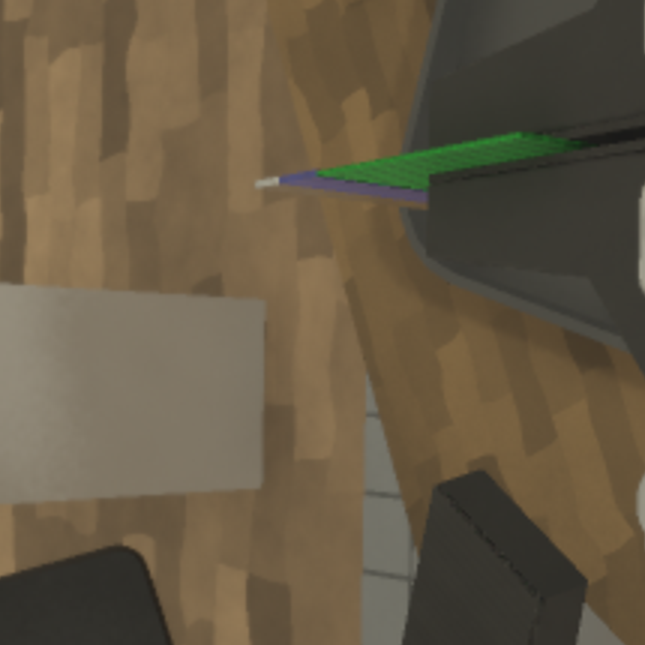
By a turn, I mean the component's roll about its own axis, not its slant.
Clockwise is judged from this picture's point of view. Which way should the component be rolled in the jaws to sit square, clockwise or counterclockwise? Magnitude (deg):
counterclockwise, 2°
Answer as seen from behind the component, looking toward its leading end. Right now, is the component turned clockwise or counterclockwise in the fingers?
clockwise
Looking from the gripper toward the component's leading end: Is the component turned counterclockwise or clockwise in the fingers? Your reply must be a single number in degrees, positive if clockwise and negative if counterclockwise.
+2
